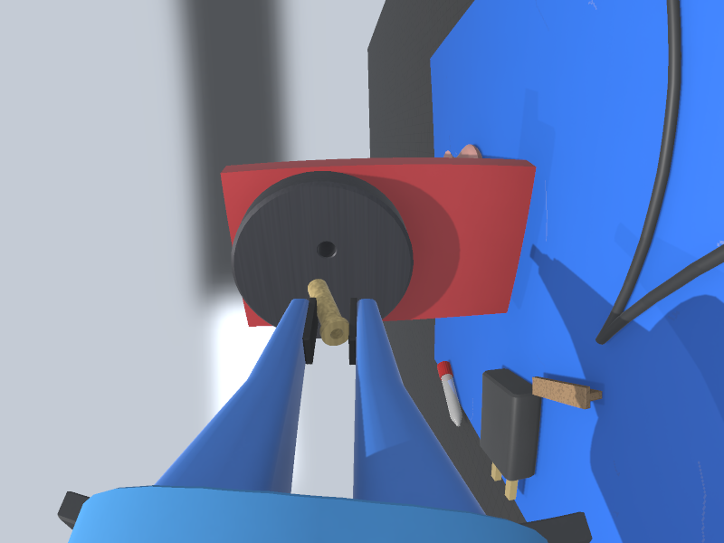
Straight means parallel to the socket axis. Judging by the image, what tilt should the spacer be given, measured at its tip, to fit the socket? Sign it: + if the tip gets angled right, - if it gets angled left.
14°
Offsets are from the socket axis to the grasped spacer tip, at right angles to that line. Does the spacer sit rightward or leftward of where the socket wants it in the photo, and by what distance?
Leftward, 3.0 mm
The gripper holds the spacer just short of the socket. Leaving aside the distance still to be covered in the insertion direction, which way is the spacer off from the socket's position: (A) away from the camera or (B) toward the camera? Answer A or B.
B
